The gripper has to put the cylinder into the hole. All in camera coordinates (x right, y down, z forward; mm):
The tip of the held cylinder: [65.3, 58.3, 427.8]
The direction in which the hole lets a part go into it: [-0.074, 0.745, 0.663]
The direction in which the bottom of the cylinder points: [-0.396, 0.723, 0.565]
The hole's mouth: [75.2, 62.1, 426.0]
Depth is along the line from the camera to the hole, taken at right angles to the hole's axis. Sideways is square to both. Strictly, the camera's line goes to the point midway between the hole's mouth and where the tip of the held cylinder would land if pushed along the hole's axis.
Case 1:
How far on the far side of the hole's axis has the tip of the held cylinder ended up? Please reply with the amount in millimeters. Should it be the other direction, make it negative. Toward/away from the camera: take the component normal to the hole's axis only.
0.4
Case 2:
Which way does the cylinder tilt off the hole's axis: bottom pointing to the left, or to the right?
Left
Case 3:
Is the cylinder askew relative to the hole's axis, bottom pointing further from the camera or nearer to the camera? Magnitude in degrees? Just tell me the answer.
10 degrees nearer
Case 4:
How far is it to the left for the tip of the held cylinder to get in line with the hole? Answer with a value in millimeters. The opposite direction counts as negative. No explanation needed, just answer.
-10.8
